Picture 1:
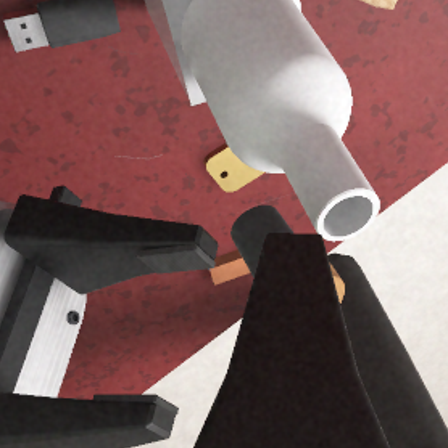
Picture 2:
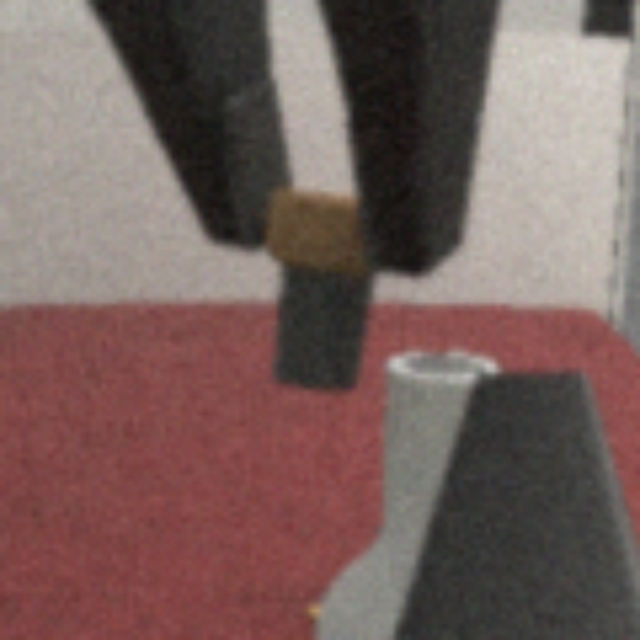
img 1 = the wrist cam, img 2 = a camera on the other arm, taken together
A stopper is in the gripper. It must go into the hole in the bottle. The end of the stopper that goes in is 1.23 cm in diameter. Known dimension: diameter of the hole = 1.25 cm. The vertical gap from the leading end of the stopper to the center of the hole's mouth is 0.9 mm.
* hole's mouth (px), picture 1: [348, 217]
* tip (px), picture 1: [255, 225]
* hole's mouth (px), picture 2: [442, 365]
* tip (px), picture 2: [314, 382]
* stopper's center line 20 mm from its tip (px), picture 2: [334, 232]
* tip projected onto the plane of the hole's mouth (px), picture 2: [314, 389]
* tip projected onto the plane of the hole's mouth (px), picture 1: [253, 222]

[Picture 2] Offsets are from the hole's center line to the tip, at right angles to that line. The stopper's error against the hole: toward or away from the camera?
Toward

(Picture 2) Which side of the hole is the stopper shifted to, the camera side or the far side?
The camera side, 15.5 mm.

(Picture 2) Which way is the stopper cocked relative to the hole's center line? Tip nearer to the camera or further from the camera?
nearer

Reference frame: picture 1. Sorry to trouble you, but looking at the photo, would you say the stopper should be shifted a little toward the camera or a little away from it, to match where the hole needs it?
away
